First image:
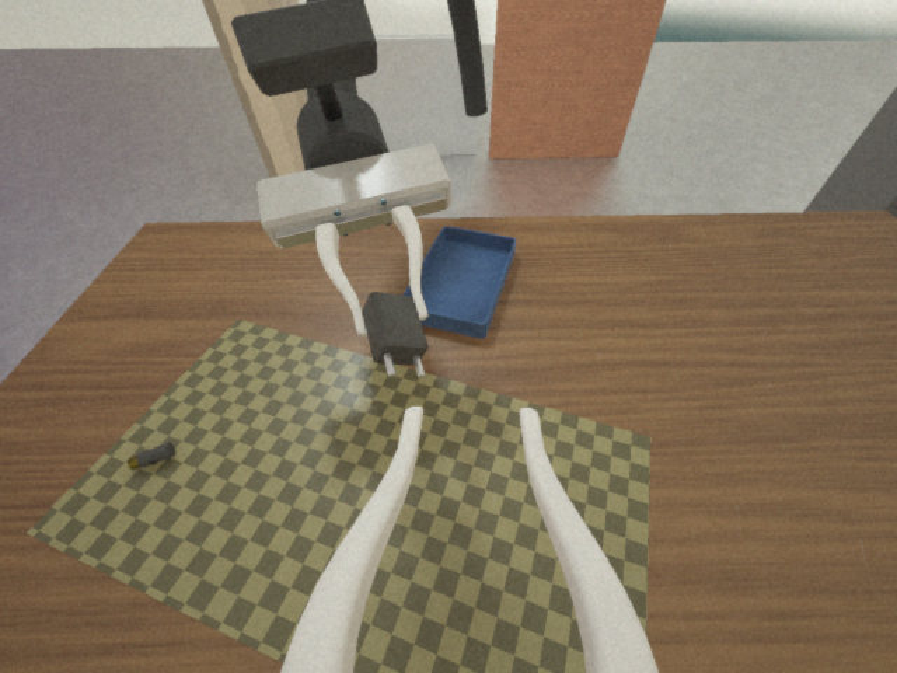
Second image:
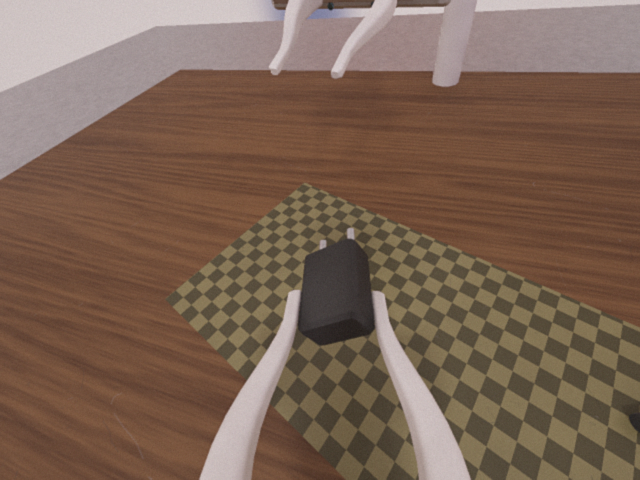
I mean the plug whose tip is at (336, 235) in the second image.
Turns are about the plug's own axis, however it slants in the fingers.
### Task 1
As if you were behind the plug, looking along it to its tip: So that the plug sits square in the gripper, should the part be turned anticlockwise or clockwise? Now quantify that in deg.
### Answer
Clockwise, 32°
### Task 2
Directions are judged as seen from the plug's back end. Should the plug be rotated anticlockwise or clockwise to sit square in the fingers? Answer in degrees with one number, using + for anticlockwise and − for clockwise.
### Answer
-32
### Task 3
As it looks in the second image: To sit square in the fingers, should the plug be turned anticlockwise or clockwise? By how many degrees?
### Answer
Clockwise, 32°
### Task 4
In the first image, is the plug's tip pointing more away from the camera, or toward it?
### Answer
Toward
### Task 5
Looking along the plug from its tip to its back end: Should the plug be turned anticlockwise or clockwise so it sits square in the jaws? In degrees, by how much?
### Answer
Anticlockwise, 32°
